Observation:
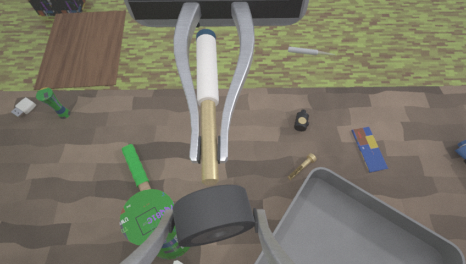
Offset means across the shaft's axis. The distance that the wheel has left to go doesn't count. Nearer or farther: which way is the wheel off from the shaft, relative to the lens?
Nearer
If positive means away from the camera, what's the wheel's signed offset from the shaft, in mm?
-7 mm
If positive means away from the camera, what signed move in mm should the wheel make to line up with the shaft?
+7 mm
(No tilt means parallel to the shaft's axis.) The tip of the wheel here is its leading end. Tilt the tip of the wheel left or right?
Right
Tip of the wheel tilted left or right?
Left
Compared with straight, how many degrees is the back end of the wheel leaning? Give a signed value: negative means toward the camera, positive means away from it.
-2°
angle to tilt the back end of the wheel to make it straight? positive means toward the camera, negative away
-2°
